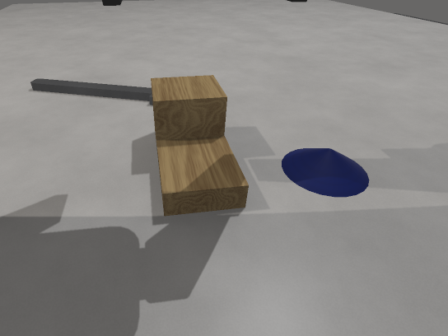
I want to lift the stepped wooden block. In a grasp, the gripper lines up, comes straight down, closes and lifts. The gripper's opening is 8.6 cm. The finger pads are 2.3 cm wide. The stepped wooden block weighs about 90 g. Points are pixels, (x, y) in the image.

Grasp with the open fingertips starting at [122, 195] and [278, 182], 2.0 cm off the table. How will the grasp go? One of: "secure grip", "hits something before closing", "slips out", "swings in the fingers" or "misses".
misses
